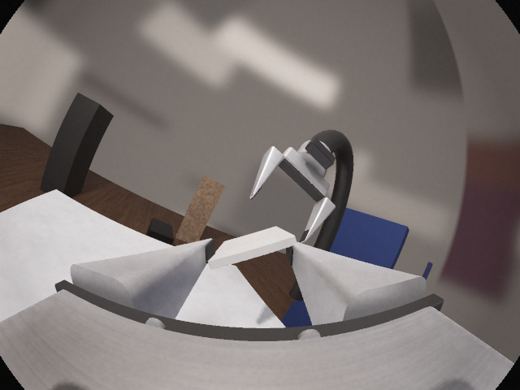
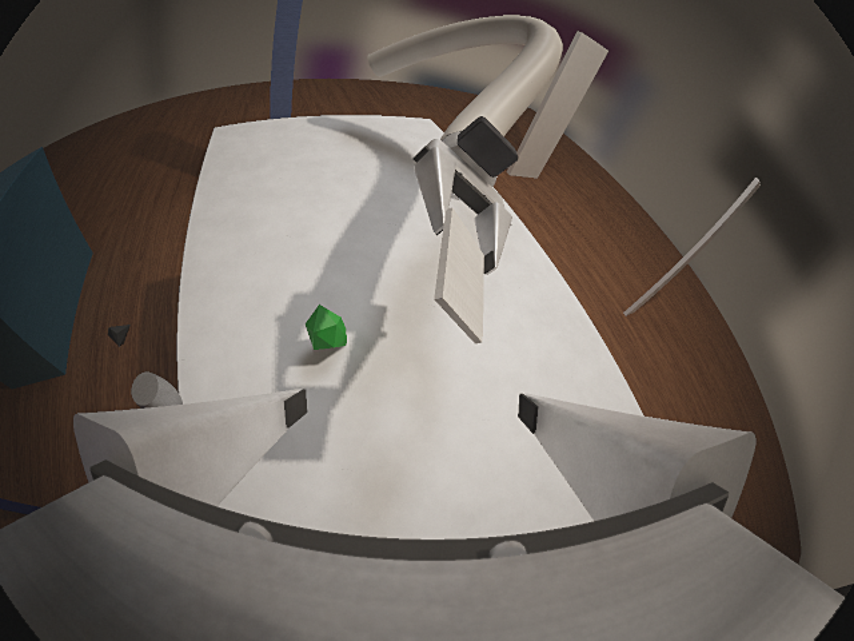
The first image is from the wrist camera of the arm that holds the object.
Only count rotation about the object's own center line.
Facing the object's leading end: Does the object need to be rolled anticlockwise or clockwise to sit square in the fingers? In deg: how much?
anticlockwise, 17 degrees
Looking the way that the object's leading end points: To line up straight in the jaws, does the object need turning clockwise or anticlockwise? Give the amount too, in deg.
clockwise, 17 degrees
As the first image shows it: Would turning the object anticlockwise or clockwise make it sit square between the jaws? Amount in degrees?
clockwise, 17 degrees
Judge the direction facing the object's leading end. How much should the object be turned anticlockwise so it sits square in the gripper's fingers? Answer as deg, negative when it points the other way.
17
